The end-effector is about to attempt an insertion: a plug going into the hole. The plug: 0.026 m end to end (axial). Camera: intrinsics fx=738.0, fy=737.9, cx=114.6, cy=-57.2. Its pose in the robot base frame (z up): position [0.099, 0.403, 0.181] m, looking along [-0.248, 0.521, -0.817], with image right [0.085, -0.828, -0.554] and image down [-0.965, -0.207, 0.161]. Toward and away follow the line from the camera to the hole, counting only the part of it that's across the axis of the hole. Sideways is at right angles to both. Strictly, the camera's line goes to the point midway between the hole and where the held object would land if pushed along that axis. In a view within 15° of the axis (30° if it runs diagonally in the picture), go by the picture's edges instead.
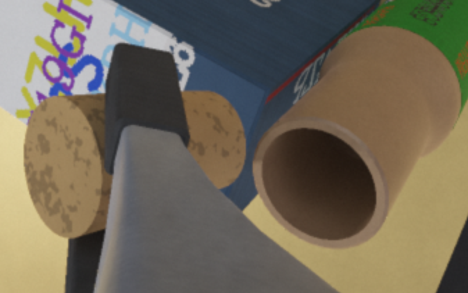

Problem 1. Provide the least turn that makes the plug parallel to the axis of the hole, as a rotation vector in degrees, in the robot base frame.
[19, -7, 0]
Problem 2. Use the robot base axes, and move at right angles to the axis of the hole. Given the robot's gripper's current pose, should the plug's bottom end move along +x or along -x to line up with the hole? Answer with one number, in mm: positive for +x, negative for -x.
-2.5
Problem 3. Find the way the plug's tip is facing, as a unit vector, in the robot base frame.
[-0.13, -0.33, -0.94]
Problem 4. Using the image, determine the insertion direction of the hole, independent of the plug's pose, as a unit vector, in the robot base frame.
[0.00, 0.00, -1.00]
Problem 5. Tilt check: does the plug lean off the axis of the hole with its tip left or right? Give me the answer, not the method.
Right
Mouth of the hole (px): (316, 184)
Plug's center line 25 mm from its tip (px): (63, 165)
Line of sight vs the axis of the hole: 32.6°
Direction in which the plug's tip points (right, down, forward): [0.78, 0.04, 0.62]
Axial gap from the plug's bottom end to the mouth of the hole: 3.4 mm
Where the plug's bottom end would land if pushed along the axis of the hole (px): (220, 130)
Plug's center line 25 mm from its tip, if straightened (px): (110, 222)
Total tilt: 20.6°
